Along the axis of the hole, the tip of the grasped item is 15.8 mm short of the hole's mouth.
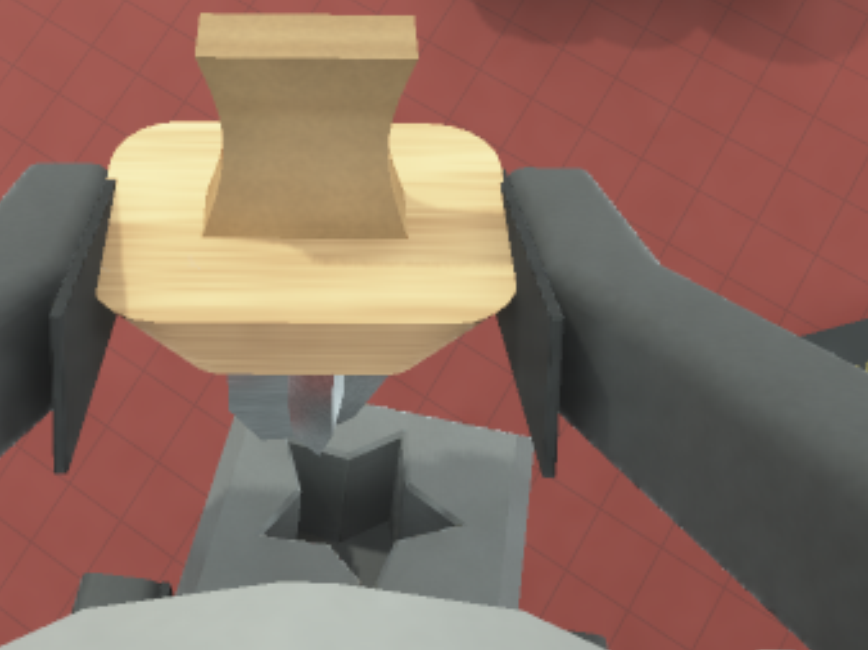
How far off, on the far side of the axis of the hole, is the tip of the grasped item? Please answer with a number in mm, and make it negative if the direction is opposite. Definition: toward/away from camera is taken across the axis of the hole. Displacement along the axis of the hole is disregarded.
-3.2
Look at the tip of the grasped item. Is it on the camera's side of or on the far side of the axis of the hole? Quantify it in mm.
3.2 mm to the camera's side
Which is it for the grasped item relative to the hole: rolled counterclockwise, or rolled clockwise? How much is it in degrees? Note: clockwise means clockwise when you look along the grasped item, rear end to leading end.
11° counterclockwise
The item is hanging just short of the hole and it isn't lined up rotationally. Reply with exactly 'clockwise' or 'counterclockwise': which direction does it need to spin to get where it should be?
clockwise
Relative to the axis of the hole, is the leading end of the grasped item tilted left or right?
right
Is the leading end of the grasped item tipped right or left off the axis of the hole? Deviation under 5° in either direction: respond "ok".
ok
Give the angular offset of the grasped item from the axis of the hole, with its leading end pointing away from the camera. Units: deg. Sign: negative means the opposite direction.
+1
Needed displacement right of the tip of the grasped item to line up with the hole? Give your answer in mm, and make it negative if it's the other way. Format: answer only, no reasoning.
+6.8
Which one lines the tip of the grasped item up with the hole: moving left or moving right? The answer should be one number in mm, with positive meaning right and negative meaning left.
+6.8
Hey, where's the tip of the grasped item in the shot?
(303, 416)
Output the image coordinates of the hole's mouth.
(356, 501)
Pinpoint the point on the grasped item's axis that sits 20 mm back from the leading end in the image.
(304, 274)
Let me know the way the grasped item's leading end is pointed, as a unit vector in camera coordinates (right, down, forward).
[-0.02, 0.85, 0.53]
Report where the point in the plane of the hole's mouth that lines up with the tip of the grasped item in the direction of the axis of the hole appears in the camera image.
(293, 517)
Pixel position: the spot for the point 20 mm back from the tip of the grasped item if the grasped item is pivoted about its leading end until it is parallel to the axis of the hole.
(317, 273)
